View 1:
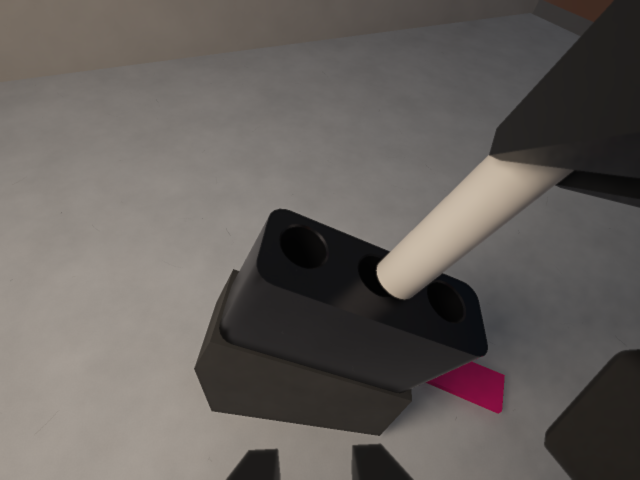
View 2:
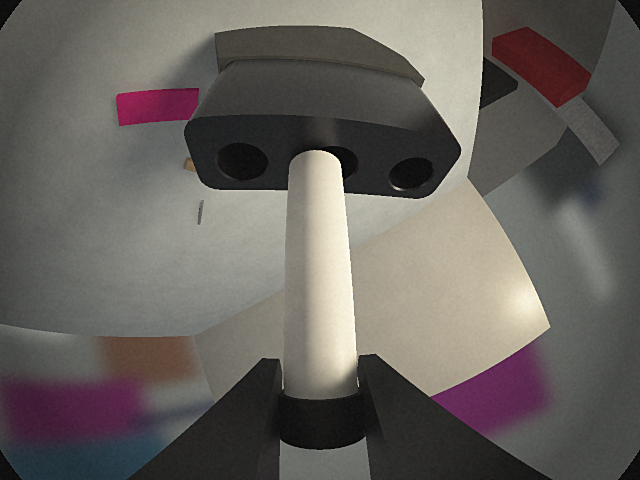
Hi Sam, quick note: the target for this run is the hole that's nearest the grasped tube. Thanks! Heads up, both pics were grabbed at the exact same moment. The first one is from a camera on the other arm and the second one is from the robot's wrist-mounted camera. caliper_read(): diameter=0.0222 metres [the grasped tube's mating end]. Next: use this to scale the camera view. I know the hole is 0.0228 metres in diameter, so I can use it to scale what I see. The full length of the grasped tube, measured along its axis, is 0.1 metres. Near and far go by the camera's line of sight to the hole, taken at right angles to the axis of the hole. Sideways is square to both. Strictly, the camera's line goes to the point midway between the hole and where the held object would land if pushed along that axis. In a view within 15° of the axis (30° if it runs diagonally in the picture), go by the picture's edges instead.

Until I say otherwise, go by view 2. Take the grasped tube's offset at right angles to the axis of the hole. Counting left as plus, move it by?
-7.2 mm
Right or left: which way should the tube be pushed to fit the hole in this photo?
It should be pushed to the right.
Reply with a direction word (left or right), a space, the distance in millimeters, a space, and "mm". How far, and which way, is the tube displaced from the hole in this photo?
left 7.2 mm
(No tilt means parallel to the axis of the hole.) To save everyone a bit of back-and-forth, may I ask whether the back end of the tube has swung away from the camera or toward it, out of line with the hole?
Away
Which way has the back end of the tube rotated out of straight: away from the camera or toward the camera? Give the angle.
Away from the camera, 2°
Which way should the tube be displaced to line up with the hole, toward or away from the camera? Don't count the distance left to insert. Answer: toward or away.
away
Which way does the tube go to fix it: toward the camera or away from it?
Away from the camera, 2.2 mm.
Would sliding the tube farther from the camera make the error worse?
No
